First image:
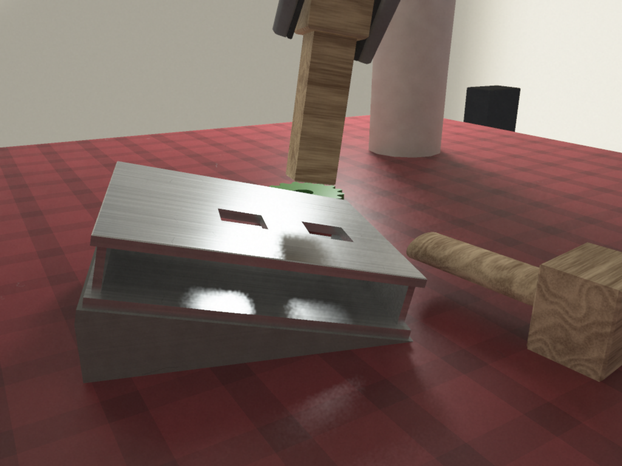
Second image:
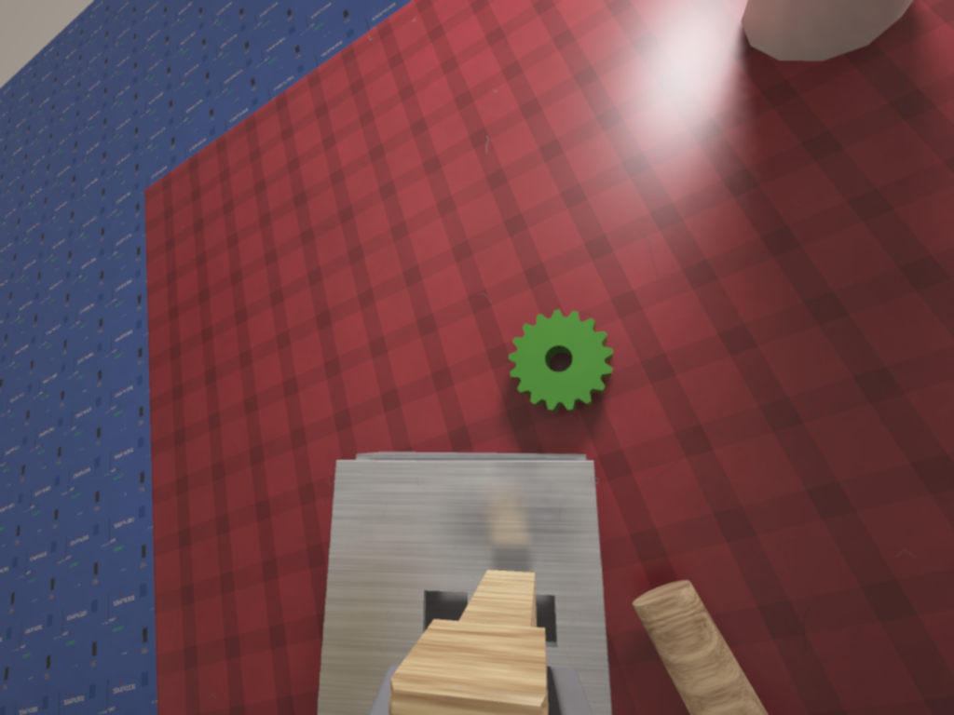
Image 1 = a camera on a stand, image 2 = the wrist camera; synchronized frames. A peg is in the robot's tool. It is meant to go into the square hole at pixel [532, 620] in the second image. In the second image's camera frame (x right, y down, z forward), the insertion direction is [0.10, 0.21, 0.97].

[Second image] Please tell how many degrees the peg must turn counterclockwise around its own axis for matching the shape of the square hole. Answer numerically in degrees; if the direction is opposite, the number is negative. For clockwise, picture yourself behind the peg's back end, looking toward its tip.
0
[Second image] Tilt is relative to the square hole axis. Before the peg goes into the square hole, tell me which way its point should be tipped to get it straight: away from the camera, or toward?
Toward
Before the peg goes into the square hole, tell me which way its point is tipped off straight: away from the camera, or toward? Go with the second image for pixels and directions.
Away
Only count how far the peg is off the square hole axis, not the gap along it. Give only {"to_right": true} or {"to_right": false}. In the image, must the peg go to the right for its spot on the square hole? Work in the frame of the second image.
{"to_right": true}
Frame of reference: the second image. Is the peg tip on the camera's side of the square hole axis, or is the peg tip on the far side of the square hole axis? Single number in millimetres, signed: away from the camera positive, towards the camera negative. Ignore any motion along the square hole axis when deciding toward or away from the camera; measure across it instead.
-15
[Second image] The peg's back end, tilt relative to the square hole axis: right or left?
Left
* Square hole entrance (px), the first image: [326, 231]
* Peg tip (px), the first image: [309, 180]
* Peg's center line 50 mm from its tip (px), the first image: [325, 64]
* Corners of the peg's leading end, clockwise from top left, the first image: [287, 175], [322, 179], [333, 185], [295, 181]
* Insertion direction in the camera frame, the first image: [-0.23, 0.93, 0.29]
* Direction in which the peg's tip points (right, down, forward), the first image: [-0.14, 0.97, 0.22]
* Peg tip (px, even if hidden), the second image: [511, 597]
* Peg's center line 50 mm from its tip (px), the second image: [495, 663]
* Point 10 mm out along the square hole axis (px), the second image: [534, 632]
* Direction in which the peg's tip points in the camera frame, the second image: [0.17, 0.30, 0.94]
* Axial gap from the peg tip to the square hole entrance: 18 mm
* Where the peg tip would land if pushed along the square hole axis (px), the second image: [511, 579]
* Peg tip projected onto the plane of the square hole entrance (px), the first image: [300, 217]
